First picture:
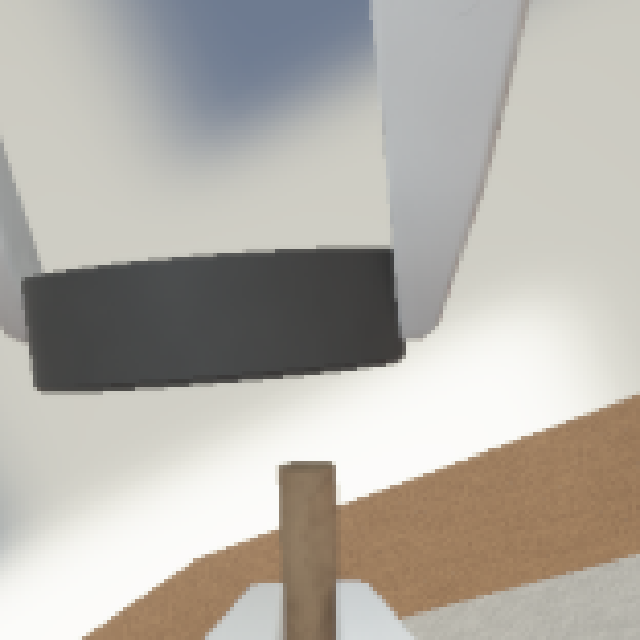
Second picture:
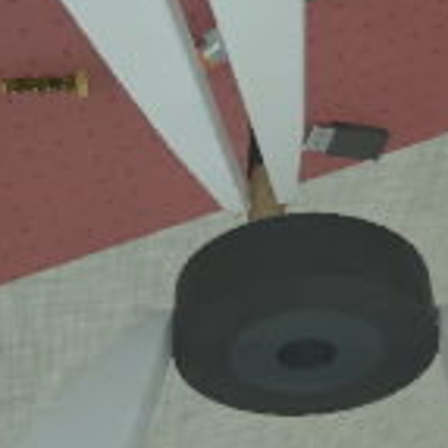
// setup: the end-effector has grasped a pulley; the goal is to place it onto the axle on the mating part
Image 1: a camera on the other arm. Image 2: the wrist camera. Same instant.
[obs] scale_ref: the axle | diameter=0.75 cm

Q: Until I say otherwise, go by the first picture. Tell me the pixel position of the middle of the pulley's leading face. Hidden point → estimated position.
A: [221, 376]

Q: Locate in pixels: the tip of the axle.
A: [307, 465]

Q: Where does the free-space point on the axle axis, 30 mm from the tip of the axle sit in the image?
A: [300, 215]

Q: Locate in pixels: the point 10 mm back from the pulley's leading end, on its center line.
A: [213, 288]

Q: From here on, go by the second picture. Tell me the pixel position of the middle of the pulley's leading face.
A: [302, 292]

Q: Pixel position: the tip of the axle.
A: [264, 273]

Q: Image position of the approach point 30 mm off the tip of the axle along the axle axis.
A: [258, 413]

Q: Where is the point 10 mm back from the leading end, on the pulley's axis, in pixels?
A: [305, 342]

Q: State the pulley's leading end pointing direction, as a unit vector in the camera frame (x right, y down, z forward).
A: [-0.05, -0.82, 0.57]

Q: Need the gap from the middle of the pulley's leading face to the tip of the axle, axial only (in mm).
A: 12.2 mm

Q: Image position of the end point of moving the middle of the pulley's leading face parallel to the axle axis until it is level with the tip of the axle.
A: [302, 239]

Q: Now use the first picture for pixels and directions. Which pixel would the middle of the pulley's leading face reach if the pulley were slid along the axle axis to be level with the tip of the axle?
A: [226, 478]

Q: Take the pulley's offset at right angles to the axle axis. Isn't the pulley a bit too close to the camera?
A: Yes

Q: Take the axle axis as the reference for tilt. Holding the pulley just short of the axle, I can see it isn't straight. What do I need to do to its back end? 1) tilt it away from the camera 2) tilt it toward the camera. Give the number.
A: 2

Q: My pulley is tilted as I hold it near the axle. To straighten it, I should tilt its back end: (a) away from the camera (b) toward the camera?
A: b

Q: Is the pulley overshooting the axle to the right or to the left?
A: left

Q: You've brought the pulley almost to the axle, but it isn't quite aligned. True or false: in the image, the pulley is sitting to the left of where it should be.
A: True

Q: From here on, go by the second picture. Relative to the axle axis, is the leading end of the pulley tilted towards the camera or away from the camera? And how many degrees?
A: towards, 3 deg

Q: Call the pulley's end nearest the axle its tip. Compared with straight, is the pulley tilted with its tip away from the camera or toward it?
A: It's tilted with its tip toward the camera.
